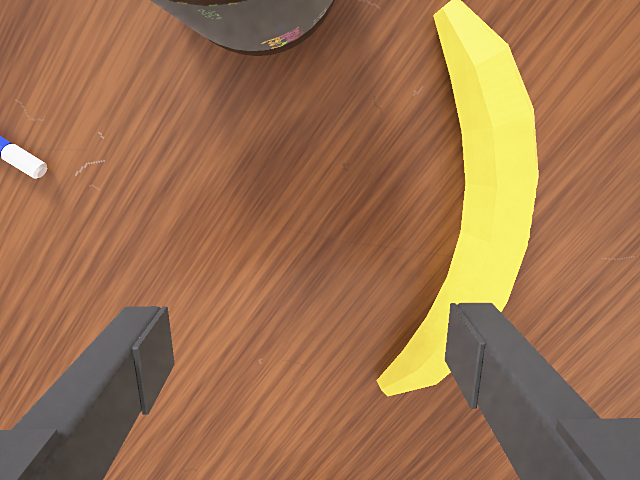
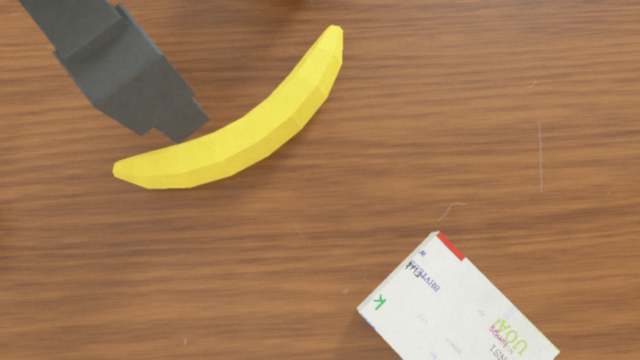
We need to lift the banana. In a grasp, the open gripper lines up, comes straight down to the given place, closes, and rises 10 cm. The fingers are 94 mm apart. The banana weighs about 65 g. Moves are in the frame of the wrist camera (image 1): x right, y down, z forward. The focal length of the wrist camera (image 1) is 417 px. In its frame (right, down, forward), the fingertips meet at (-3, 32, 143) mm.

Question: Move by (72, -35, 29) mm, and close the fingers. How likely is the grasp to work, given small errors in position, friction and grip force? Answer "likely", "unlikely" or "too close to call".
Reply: likely

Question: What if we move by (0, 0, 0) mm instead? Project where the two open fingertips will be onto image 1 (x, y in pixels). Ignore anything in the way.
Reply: (171, 337) and (446, 333)

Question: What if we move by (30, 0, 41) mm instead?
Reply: (274, 314) and (487, 311)

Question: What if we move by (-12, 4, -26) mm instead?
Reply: (96, 371) and (433, 366)

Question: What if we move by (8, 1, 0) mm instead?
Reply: (195, 338) and (470, 334)

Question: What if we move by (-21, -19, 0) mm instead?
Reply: (110, 280) and (386, 277)

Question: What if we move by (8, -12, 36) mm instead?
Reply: (220, 288) and (439, 285)

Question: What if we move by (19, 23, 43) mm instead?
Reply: (248, 365) and (458, 362)

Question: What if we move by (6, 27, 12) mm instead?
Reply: (199, 401) and (452, 396)
